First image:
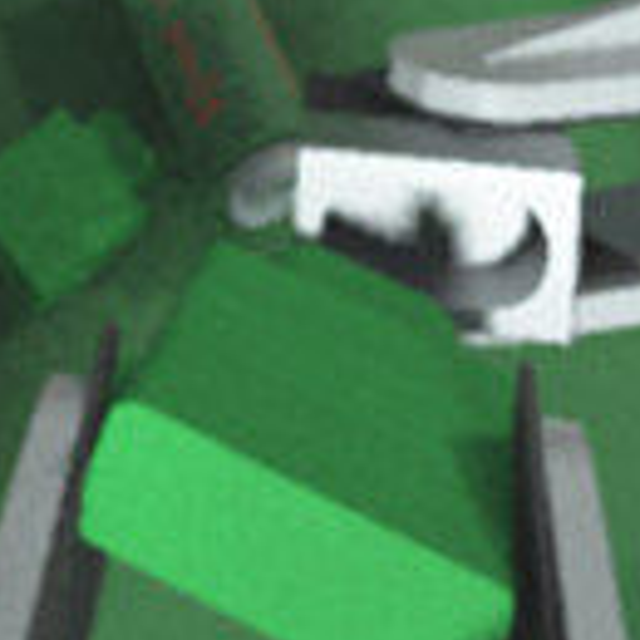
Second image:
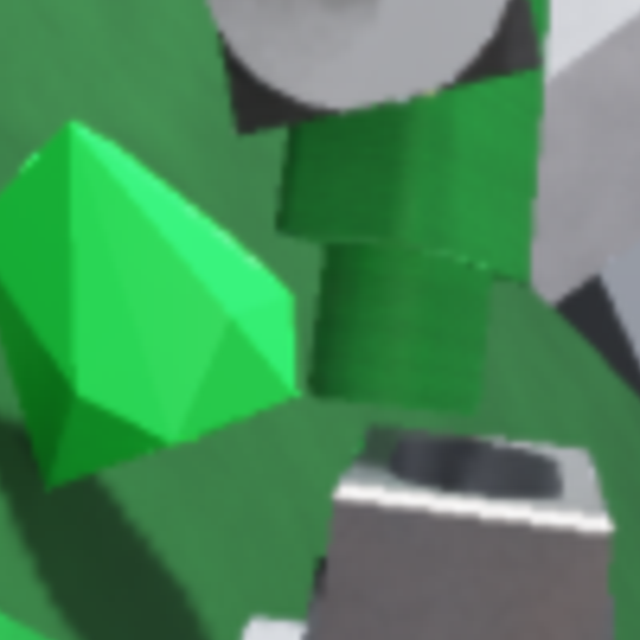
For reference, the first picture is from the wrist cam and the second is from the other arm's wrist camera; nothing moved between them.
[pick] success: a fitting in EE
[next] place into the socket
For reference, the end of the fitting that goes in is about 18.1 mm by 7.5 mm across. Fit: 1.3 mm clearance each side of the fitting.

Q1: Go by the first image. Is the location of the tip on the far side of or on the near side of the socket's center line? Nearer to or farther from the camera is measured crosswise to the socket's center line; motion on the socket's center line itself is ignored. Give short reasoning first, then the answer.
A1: The first image: tip at (358, 311), socket at (434, 245)
The second image: tip at (396, 407), socket at (476, 466)
Let g be the gap along the axis, d the offset away from the first image's camera, and s the offset to the right in the first image
s ≈ -6.8 mm
In the first image it looks 4.6 mm out along the axis: 0.37 g + 0.93 d + 0.06 s = 4.6
In the second image it looks 2.7 mm out along the axis: 0.99 g - 0.02 d - 0.14 s = 2.7
Solving: g = 1.9 mm, d = 4.6 mm
Answer: Far side

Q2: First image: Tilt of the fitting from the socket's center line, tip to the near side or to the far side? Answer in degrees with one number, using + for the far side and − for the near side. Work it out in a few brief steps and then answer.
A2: If it were straight, the fitting would be seen about 24° from end-on
It's seen about 25° from end-on
Its back end leans 25 - 24 = 1° to the far side, so its tip points to the near side
Answer: -1

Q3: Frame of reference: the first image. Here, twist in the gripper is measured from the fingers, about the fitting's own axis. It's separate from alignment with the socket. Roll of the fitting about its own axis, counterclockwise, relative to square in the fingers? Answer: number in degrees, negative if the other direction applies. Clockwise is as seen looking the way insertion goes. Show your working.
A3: Across its tip, its midline runs from (268, 268) to (450, 354)
Square in the fingers, that would run from (262, 296) to (456, 326)
So it's rolled about 16° clockwise
Answer: -16

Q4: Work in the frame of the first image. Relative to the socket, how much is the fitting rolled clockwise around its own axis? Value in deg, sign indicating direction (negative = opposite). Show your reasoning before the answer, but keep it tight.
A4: Across its tip, its midline runs from (268, 268) to (450, 354)
Matched to the socket, that would run from (262, 296) to (456, 326)
So it's rolled about 16° clockwise
Answer: 16
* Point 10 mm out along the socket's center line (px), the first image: (439, 296)
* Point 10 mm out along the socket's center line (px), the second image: (494, 284)
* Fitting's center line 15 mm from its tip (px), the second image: (422, 157)
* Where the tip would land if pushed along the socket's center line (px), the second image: (392, 439)
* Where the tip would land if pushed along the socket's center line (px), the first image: (358, 301)
